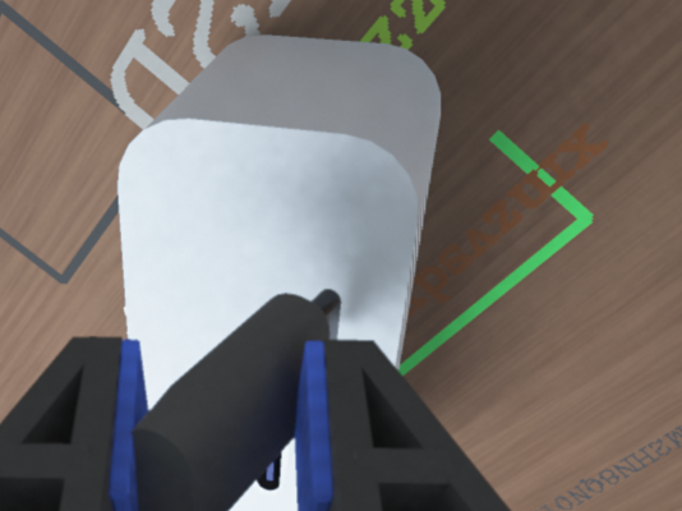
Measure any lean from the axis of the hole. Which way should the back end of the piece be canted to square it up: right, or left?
It should be canted right.
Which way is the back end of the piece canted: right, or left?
It's canted left.
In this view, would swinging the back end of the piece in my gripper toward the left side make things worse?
Yes
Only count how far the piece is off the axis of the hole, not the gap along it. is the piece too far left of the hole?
no
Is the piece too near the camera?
Yes
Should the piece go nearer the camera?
No
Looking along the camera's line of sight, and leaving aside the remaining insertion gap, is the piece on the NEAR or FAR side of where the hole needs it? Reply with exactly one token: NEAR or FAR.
NEAR
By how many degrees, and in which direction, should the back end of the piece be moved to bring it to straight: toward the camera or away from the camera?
4°, toward the camera
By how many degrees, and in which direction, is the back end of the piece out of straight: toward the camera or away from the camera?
4°, away from the camera
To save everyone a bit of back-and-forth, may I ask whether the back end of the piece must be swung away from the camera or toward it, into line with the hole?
Toward
